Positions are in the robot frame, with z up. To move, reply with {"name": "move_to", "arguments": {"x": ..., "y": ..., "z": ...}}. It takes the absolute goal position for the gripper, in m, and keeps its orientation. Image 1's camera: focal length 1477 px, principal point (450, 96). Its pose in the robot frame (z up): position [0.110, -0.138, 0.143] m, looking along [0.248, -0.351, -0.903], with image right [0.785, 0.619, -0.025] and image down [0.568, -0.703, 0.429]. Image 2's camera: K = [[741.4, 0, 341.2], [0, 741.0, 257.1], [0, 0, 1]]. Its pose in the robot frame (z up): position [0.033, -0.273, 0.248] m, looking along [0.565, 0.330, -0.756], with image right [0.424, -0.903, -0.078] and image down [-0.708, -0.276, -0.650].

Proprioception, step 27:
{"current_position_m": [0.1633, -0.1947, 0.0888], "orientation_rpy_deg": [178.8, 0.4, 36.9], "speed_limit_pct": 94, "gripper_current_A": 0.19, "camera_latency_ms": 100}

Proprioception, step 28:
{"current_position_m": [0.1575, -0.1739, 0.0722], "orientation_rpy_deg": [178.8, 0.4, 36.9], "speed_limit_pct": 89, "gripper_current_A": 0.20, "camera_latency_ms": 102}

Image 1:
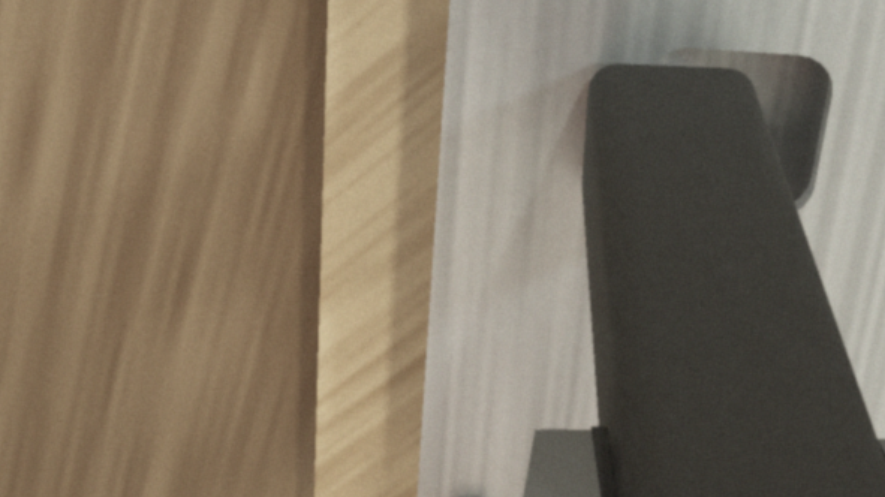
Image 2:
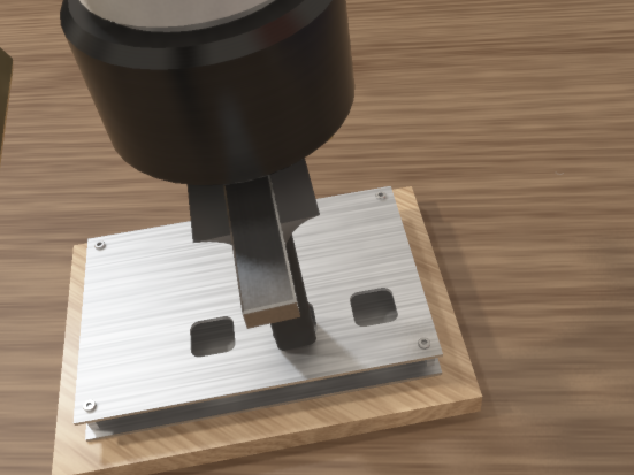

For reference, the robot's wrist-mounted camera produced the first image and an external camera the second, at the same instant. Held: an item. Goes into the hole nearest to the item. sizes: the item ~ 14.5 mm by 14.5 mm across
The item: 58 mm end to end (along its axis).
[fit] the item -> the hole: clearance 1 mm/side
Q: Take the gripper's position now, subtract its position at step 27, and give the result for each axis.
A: [-0.0058, 0.0208, -0.0166]
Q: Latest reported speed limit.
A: 89%
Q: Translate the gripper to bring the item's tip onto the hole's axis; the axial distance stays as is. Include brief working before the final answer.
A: Now at [0.1575, -0.1739, 0.0722]
Move by [0.0050, 0.0034, 0.0000]
x: 0.1575 + 0.0050 = 0.1625
y: -0.1739 + 0.0034 = -0.1705
z: 0.0722 + 0.0000 = 0.0722
So: {"name": "move_to", "arguments": {"x": 0.1625, "y": -0.1705, "z": 0.0722}}
